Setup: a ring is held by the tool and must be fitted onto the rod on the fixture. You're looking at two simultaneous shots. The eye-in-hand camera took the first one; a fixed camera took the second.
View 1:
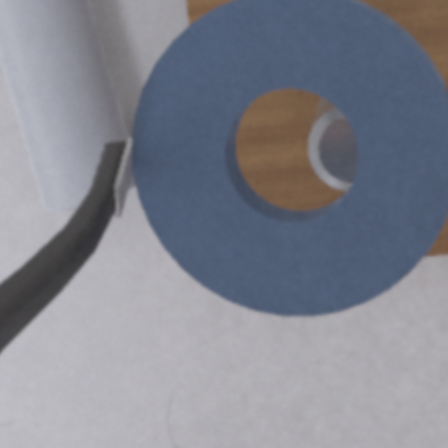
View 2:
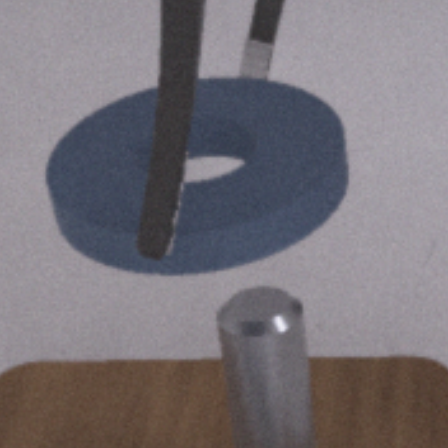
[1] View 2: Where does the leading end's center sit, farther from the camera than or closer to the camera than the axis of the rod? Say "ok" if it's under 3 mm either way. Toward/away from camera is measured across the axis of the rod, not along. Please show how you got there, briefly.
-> Leading end at (202, 188), rod at (258, 303)
Gap along the axis ≈ 29.5 mm
Pushed straight on, it lands at (220, 326)
Its miss has a component of 18.0 px closer to the camera
Scale that way ≈ 2.77 px/mm
Offset = 18.0 / 2.77 = 6.5 mm
So: closer

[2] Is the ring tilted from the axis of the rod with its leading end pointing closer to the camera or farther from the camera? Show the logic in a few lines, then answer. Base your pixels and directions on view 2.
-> If it were straight, the ring would be seen about 64° from end-on
It's seen about 58° from end-on
Its rear end leans 64 - 58 = 6° closer to the camera, so its leading end points farther from the camera
So: farther

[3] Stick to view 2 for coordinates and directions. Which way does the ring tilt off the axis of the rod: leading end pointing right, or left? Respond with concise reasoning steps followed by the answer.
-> Leading end at (202, 188)
10 mm back along its center line: (194, 140)
If it were straight, that would be at (195, 137)
The difference has a component of 1.9 px left
At about 5.76 px/mm, that's 1.9 / 5.76 = 0.3 mm
Its rear end leans asin(0.3 / 10) = 2° that way, so its leading end points right
So: right

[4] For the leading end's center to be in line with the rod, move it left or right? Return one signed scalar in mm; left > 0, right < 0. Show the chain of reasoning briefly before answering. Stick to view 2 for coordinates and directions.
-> Leading end at (202, 188), rod at (258, 303)
Gap along the axis ≈ 29.5 mm
Pushed straight on, it lands at (220, 326)
Its miss has a component of 40.5 px left
Scale that way ≈ 5.27 px/mm
Offset = 40.5 / 5.27 = 7.7 mm
So: -7.7
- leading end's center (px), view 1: (299, 147)
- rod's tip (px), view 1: (352, 149)
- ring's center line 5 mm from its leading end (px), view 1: (294, 152)
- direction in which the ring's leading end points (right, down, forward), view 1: [0.17, -0.11, 0.98]
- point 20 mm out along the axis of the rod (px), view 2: (248, 212)
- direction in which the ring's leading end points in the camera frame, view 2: [0.09, 0.83, 0.54]
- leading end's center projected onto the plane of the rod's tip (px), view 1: (306, 121)

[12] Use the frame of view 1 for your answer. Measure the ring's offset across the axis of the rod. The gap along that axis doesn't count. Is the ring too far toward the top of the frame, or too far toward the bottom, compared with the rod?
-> Too far toward the top

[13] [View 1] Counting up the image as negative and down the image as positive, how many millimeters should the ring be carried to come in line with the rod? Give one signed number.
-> +5.2 mm

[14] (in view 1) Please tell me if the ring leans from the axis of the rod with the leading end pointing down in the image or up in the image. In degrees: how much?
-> 0 degrees
